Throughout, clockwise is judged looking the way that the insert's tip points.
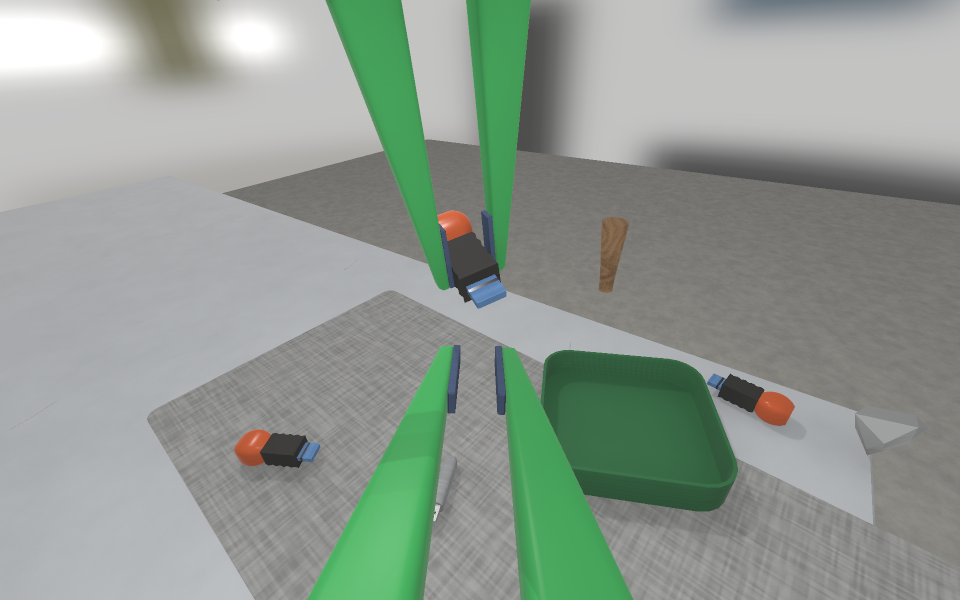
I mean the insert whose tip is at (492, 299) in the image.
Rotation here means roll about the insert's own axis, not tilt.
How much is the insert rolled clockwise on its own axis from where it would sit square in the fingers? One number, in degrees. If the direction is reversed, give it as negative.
6
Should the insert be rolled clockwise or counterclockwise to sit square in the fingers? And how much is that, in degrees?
counterclockwise, 6°
